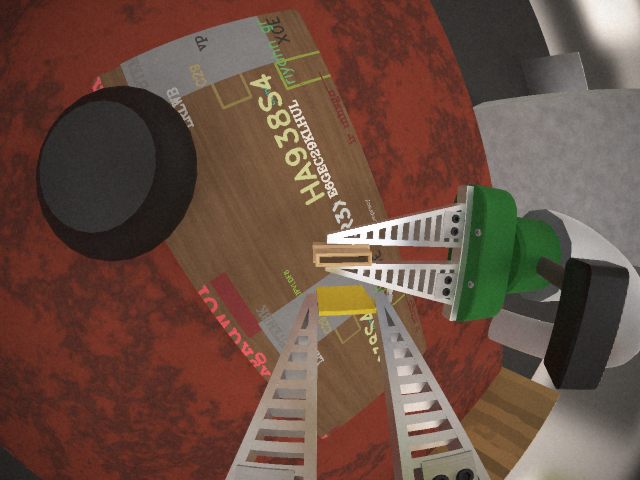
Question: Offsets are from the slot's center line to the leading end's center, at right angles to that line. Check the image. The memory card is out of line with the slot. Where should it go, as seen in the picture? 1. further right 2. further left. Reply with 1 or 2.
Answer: 1
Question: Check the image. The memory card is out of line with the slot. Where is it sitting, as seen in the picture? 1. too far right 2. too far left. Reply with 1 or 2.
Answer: 2
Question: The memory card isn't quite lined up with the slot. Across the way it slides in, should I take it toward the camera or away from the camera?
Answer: toward
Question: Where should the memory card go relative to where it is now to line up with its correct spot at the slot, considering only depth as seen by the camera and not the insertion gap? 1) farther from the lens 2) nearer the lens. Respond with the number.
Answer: 2
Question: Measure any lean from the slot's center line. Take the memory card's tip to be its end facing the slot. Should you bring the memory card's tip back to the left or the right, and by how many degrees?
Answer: The right, 2°
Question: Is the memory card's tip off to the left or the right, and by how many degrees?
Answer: The left, 2°
